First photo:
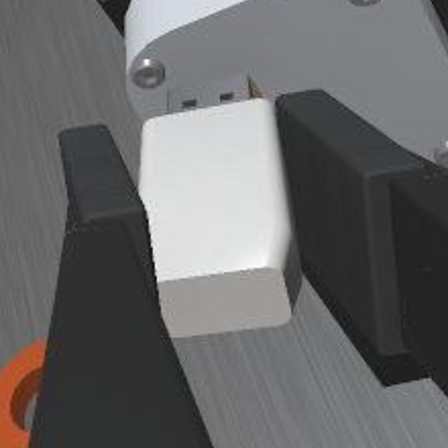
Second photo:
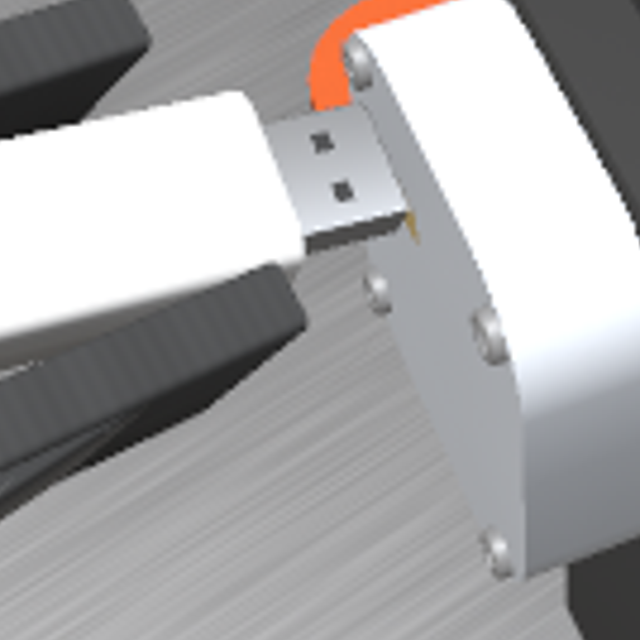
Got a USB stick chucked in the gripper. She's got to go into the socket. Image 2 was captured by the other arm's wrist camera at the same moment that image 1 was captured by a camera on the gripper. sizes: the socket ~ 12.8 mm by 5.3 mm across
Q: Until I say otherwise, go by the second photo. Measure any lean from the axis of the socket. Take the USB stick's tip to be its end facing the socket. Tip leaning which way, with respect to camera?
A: Away from the camera.
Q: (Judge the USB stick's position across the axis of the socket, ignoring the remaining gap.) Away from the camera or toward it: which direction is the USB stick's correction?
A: Away from the camera.
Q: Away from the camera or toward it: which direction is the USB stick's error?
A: Toward the camera.
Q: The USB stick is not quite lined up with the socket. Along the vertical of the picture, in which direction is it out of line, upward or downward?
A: Upward
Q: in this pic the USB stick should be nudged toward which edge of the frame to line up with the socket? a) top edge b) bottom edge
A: b
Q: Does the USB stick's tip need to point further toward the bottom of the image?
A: No
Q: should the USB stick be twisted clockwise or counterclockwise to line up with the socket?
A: counterclockwise
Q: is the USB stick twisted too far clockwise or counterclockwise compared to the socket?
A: clockwise
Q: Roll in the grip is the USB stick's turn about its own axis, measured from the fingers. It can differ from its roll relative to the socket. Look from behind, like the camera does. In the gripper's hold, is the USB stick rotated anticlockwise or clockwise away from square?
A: It's rotated anticlockwise by 9 degrees.
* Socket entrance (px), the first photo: (217, 102)
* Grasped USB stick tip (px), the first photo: (210, 93)
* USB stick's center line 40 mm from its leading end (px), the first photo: (217, 264)
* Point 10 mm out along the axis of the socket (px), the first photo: (222, 151)
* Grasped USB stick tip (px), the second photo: (381, 165)
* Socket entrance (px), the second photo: (392, 180)
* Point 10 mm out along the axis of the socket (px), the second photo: (293, 214)
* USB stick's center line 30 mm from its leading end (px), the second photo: (79, 236)
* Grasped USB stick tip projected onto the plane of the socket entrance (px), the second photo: (391, 162)
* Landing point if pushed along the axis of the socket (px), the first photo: (209, 89)
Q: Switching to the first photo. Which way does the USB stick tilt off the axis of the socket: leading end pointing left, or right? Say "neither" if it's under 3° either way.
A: neither
